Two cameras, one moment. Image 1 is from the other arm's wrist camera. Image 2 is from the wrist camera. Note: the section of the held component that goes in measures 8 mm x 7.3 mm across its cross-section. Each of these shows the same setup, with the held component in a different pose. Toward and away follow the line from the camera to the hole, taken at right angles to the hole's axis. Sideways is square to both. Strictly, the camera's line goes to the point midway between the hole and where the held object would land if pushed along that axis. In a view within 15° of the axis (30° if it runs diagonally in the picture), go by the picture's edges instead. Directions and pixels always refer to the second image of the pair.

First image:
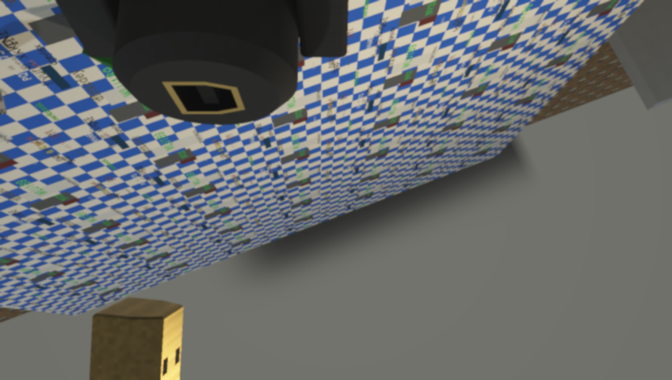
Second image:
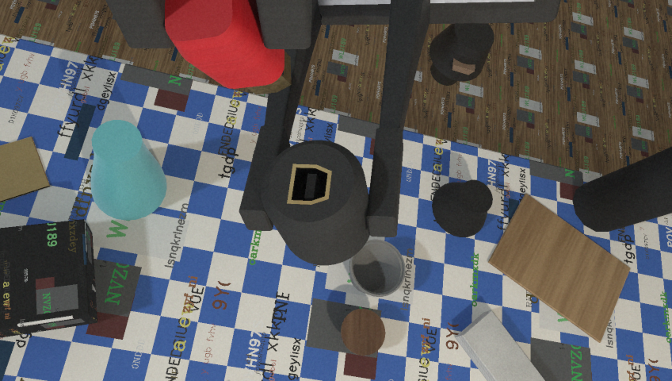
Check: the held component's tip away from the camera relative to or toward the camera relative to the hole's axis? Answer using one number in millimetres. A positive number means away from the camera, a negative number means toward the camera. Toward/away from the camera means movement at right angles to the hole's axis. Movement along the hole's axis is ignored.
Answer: 10.1
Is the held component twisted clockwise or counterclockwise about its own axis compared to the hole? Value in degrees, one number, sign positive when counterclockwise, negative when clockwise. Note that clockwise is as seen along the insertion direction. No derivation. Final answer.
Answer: 5
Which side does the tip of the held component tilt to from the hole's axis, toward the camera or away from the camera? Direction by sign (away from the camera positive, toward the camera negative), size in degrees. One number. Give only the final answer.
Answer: 15
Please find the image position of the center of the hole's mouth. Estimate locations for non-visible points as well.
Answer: (310, 184)
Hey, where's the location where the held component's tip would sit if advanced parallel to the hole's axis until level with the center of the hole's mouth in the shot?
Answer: (302, 147)

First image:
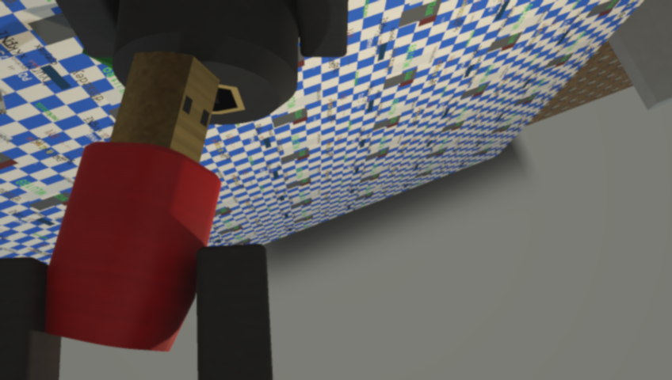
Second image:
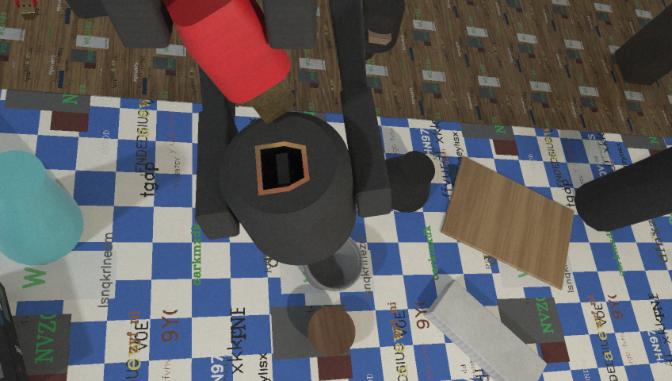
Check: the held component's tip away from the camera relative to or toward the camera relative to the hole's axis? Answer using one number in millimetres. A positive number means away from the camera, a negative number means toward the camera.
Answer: 13.0
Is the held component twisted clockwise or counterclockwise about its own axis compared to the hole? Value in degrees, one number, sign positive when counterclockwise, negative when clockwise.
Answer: 20
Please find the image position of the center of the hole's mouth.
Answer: (282, 166)
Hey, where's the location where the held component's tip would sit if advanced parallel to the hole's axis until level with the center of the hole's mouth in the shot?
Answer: (277, 106)
